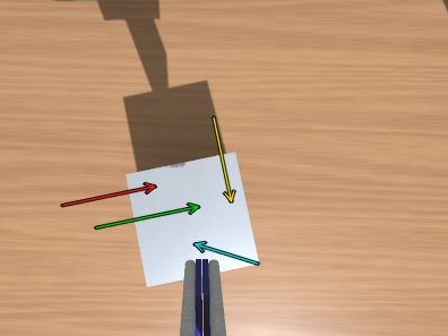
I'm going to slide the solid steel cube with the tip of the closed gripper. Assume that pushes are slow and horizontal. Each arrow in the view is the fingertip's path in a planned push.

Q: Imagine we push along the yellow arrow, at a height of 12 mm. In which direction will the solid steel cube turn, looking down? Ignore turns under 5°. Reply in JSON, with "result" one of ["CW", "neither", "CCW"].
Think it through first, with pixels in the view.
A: The push goes from [213, 117] to [231, 201].
In the view, it goes mostly down.
The center of mass is at [192, 211].
The push's line passes right of the center of mass.
Pushing down, right of the center of mass, turns it clockwise.
Answer: {"result": "CW"}
